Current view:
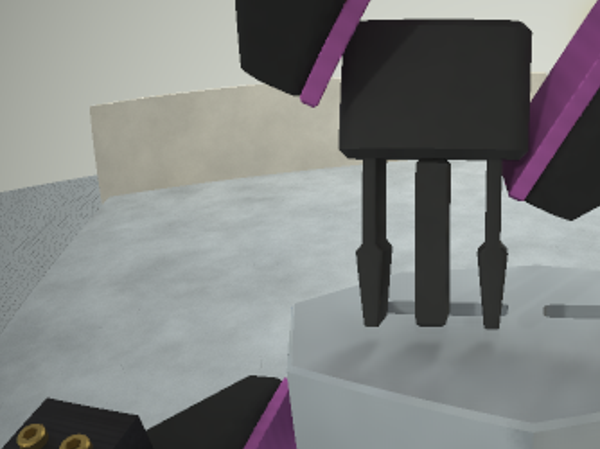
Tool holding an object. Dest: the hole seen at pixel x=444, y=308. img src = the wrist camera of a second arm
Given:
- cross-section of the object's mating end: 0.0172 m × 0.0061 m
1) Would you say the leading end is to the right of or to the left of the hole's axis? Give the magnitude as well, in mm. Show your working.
Leading end at [433, 321], hole at [444, 308]
Gap along the axis ≈ 2.8 mm
Pushed straight in, it lands at [434, 344]
Its miss has a component of 11.0 px left
Scale that way ≈ 7.49 px/mm
Offset = 11.0 / 7.49 = 1.5 mm
So: 1.5 mm left
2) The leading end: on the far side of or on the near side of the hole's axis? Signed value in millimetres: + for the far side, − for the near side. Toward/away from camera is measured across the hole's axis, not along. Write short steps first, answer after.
Leading end at [433, 321], hole at [444, 308]
Gap along the axis ≈ 2.8 mm
Pushed straight in, it lands at [434, 344]
Its miss has a component of 35.5 px to the near side
Scale that way ≈ 2.09 px/mm
Offset = 35.5 / 2.09 = 17.0 mm
So: -17.0
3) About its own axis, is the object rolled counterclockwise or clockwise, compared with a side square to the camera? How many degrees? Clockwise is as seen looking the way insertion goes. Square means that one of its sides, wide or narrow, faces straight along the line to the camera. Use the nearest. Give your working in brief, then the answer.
Across its leading end, its midline runs from [369, 320] to [499, 322]
Square to the camera, that would run from [368, 321] to [498, 320]
So it's rolled about 6° clockwise
So: 6° clockwise
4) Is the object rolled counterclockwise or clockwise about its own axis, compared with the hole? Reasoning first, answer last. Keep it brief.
Across its leading end, its midline runs from [369, 320] to [499, 322]
Matched to the hole, that would run from [370, 318] to [498, 323]
So it's rolled about 4° counterclockwise
So: counterclockwise
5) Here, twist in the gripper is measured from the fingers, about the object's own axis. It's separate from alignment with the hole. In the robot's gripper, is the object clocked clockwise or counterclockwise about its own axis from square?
clockwise
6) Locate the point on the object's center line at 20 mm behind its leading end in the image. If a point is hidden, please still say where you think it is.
[434, 149]
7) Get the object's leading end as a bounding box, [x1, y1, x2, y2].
[363, 314, 499, 329]
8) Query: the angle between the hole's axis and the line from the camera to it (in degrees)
75
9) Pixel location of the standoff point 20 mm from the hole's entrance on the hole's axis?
[443, 171]
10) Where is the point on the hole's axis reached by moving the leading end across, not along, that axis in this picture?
[443, 289]
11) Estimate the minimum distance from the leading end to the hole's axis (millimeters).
17.1
